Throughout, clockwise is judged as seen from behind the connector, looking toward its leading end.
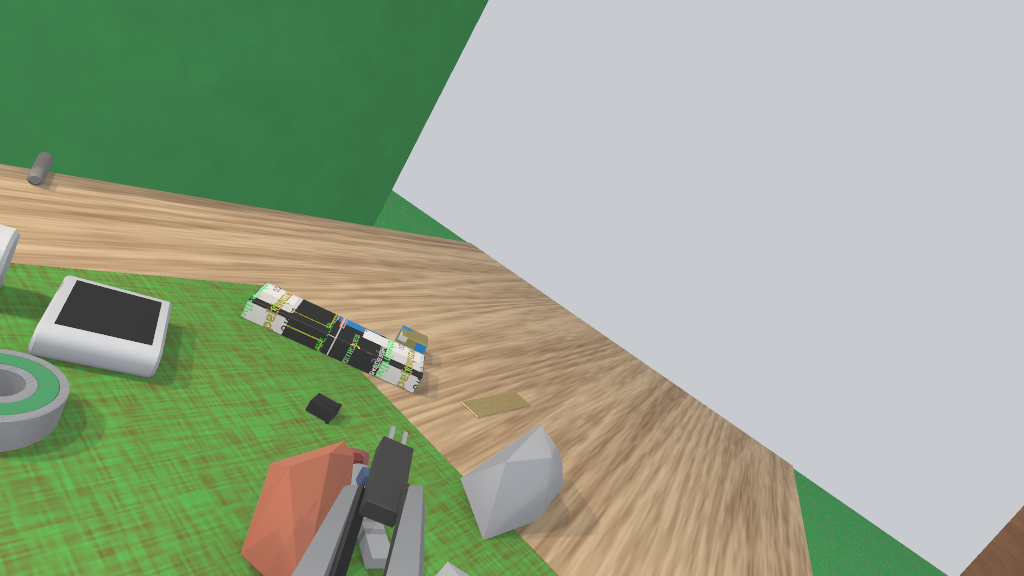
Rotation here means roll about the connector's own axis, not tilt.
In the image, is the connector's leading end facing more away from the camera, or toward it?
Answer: Away

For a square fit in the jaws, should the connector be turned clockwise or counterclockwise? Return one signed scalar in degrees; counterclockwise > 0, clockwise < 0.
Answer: 30

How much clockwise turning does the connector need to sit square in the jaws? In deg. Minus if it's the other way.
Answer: -30
